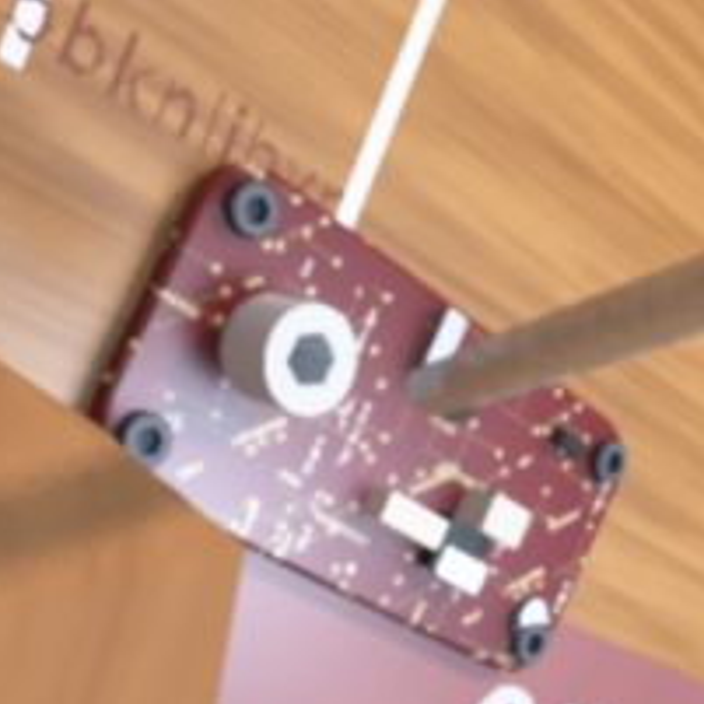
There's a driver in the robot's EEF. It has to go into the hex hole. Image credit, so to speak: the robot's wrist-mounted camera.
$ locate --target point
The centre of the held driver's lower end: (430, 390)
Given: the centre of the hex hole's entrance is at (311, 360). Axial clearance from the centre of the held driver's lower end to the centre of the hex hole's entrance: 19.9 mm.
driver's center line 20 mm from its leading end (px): (512, 361)
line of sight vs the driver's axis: 24.5°
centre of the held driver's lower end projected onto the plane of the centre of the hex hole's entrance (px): (313, 361)
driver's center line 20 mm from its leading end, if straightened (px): (564, 424)
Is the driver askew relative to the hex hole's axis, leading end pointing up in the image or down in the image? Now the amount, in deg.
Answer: 13.2° down
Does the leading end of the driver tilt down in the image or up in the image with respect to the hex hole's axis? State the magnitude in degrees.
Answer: 13.2° down
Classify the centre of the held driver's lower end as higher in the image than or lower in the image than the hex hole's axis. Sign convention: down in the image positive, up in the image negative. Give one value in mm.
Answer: 0.1
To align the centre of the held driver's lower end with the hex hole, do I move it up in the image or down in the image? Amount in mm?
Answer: 0.1 mm up
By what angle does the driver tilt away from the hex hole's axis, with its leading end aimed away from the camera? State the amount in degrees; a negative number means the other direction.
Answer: 21.0
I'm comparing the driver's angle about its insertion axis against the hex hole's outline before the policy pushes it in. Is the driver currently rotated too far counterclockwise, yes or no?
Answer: Yes.
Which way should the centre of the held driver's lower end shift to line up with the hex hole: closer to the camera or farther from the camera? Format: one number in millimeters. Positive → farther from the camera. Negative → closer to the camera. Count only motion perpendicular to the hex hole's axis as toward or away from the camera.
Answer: -0.2
